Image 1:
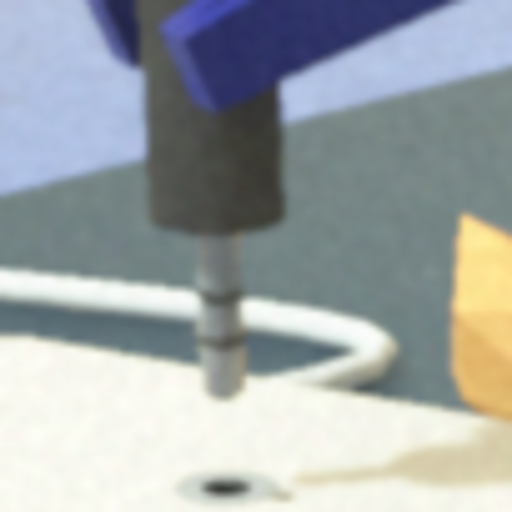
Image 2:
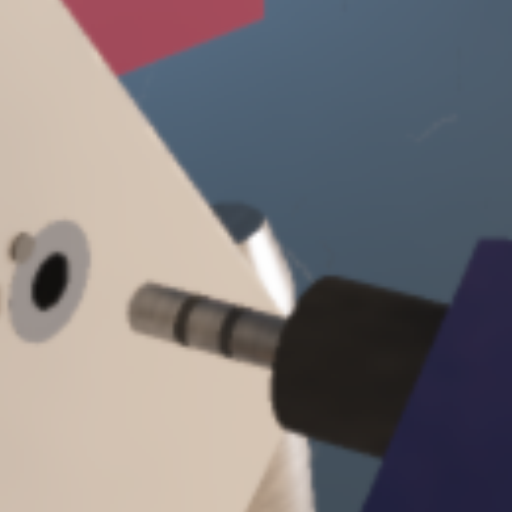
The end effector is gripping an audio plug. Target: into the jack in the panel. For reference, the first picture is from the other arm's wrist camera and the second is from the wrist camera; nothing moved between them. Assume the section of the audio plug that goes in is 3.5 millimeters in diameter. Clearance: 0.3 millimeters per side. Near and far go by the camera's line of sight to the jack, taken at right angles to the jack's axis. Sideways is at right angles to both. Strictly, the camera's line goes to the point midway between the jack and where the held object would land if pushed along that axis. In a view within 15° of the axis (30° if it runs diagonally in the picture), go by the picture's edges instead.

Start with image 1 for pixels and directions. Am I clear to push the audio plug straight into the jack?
Yes. It's lined up and straight, so push it straight in.
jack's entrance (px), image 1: (226, 488)
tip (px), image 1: (223, 396)
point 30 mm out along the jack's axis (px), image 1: (212, 101)
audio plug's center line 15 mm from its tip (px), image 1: (216, 203)
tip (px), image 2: (138, 305)
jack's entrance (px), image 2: (50, 281)
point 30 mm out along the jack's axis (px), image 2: (428, 383)
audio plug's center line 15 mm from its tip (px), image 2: (327, 357)
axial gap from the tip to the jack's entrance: 7.5 mm
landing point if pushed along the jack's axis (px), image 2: (49, 281)
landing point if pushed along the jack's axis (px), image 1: (227, 488)
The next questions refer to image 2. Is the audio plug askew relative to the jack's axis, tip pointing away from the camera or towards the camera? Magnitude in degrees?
0 degrees
